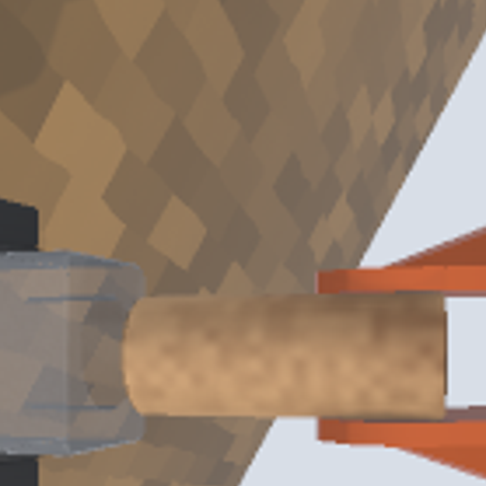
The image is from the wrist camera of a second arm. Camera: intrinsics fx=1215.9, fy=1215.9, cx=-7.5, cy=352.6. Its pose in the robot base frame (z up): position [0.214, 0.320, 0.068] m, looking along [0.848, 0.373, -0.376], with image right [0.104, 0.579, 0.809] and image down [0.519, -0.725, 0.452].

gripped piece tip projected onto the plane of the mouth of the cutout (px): (97, 355)

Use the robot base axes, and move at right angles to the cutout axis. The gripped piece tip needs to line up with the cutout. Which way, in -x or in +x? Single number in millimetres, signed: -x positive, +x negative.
-3.9

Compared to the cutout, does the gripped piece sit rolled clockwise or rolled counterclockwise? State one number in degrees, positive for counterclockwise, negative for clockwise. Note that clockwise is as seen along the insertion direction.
1
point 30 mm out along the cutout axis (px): (345, 353)
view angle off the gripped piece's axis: 76°

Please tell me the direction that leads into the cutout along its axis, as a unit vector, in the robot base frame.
[0.26, -0.37, -0.89]
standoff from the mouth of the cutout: 5.9 mm
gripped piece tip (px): (141, 355)

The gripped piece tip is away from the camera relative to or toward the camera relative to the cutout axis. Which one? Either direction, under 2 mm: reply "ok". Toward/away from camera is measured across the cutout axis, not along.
toward
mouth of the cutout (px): (109, 353)

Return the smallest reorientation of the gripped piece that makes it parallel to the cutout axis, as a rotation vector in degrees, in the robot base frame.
[2, -2, 1]

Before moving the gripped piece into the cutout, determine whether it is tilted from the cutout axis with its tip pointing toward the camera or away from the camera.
toward

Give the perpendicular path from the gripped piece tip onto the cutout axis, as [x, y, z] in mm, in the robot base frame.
[3.9, 3.1, -0.2]
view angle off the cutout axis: 71°
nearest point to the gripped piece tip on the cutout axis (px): (153, 353)
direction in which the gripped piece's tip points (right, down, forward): [-0.93, 0.00, 0.36]
